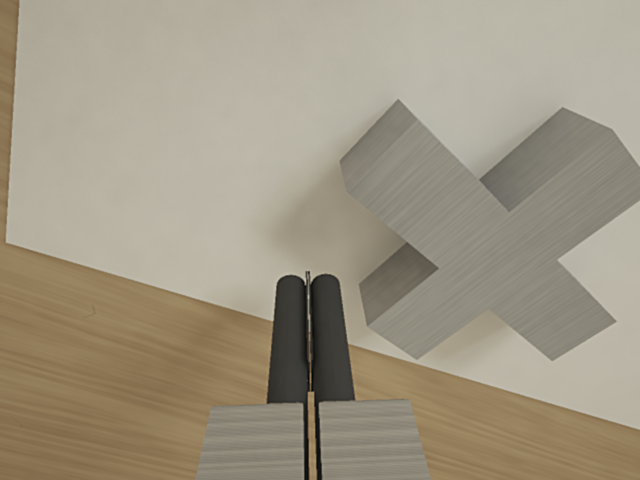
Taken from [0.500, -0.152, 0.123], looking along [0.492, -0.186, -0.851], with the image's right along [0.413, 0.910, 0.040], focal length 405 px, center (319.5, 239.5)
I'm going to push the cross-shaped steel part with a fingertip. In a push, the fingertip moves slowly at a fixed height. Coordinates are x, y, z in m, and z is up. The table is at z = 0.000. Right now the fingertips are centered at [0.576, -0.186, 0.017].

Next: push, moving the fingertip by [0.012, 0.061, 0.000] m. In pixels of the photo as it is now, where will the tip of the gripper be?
[497, 247]

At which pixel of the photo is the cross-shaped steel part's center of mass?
[483, 244]

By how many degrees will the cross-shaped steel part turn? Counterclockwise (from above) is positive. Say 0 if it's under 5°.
0

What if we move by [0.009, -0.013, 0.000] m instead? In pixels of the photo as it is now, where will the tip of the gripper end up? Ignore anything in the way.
[286, 317]

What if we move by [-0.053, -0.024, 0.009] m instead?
[138, 194]

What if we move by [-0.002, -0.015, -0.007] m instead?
[267, 284]
